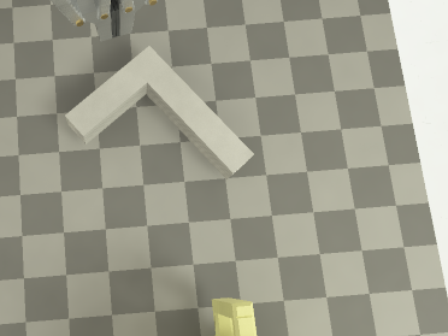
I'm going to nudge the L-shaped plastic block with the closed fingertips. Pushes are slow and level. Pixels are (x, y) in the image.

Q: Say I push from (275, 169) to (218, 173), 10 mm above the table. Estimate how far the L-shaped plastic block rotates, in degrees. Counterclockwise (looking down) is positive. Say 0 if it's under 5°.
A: -16
